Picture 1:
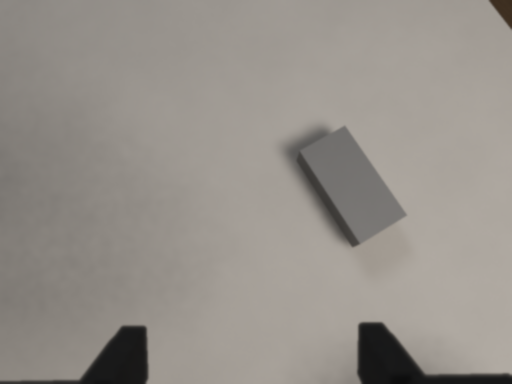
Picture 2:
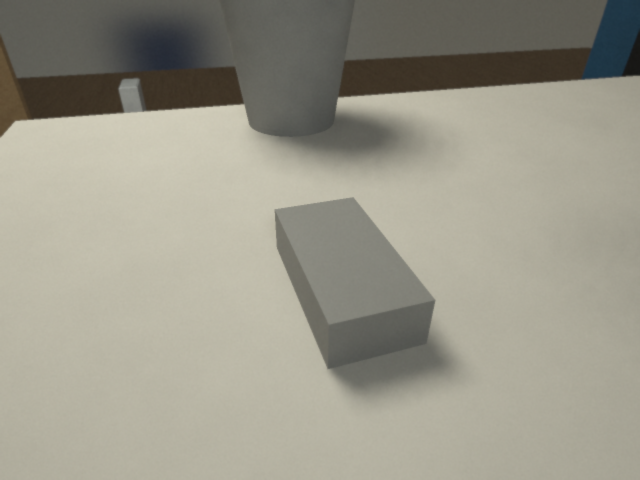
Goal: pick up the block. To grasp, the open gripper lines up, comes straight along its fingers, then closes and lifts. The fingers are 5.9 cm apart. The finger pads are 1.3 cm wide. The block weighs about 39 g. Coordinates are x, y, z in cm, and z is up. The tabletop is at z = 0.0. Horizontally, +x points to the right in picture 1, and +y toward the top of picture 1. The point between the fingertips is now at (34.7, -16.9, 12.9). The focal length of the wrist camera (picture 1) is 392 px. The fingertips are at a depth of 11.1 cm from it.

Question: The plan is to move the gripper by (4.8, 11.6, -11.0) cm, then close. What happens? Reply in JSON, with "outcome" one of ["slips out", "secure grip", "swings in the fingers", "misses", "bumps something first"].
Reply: {"outcome": "slips out"}

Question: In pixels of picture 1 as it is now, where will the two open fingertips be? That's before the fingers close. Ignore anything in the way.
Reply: (282, 128) and (375, 127)

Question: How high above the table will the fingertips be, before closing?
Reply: 1.9 cm

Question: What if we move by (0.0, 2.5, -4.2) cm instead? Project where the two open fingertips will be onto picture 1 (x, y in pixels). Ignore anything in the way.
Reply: (179, 270) and (326, 268)

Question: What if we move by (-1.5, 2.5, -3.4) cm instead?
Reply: (135, 268) and (290, 266)
